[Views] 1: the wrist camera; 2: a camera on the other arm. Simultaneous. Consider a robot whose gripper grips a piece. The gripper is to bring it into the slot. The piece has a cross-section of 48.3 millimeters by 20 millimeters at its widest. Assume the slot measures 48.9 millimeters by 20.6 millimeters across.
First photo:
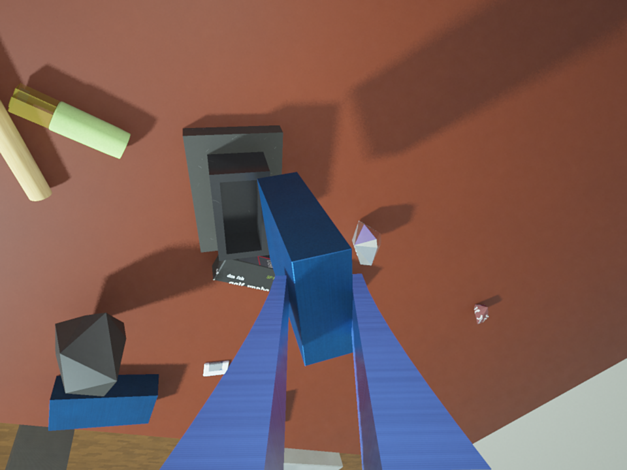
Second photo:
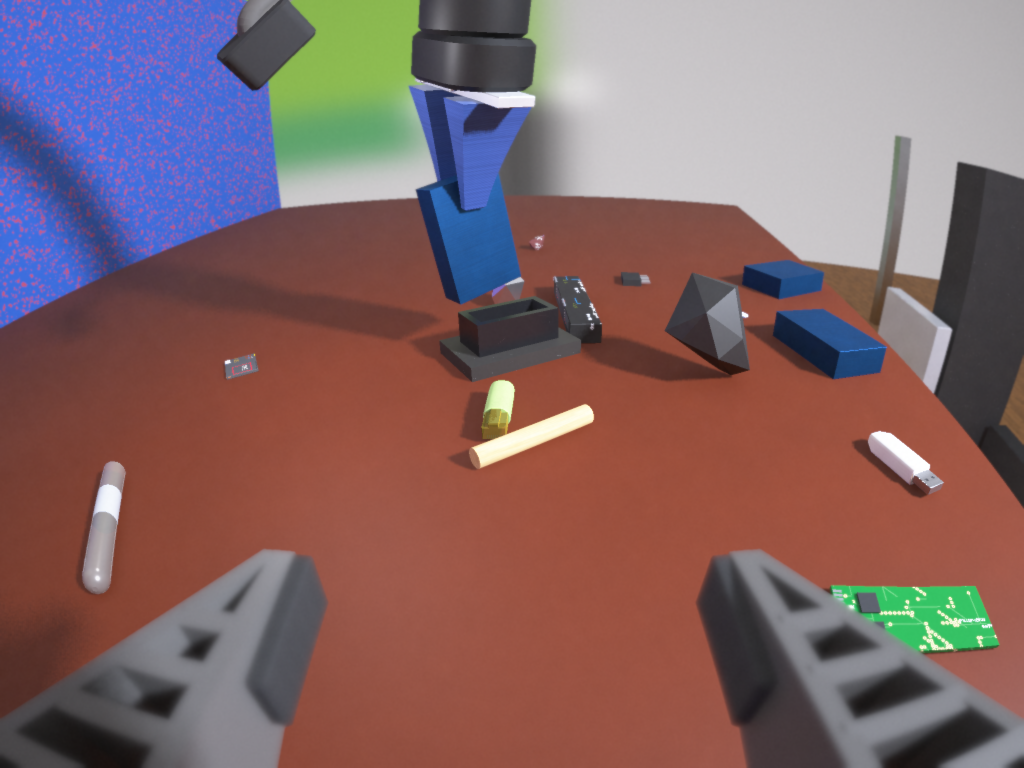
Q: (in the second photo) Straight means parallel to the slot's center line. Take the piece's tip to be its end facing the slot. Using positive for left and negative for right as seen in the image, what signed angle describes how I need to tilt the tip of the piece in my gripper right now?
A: 10°
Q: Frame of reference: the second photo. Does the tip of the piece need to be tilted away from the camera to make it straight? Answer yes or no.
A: no
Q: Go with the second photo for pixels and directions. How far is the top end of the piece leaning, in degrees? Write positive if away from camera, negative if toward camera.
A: -5°
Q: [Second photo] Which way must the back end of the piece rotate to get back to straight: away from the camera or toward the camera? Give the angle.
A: Away from the camera, 5°
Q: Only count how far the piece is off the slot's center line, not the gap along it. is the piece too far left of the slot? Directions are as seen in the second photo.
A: yes
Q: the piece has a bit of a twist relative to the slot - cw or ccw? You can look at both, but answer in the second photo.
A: ccw
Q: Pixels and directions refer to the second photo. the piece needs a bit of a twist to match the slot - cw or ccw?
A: cw
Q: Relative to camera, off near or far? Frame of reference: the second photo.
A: Far
